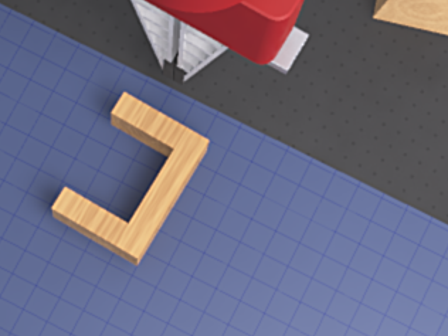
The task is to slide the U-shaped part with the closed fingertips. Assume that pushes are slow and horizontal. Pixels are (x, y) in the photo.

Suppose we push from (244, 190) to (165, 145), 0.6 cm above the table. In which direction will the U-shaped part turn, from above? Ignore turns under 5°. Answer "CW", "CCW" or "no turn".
CCW
